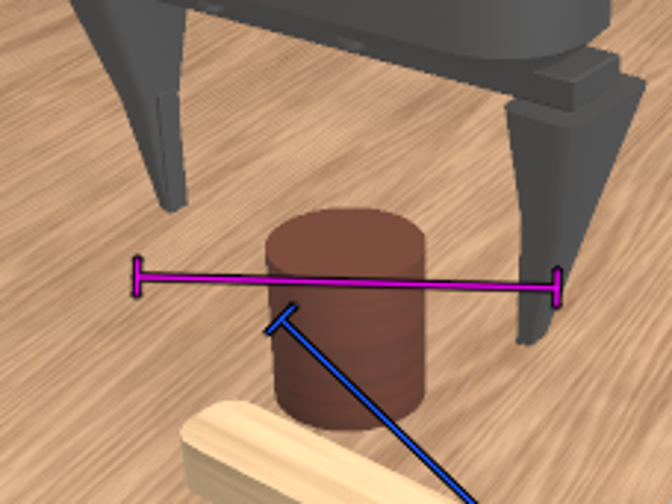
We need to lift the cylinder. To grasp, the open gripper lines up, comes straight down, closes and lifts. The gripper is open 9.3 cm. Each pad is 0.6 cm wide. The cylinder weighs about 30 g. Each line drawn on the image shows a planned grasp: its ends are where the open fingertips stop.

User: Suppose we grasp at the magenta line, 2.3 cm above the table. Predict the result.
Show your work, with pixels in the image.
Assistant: Open fingertips: (137, 276) and (557, 288)
Way in: clear.
The fingers overlap it by 1.4 cm from their tips.
Width at the pads: 3.2 cm
Once gripped, the pads press on it about 15° from head-on.
Weight: about 30 g
Center of mass: (348, 317), 0.7 cm horizontally from the middle of where it's gripped
The pads can hold that.
Answer: It's held firmly, and lifts cleanly.
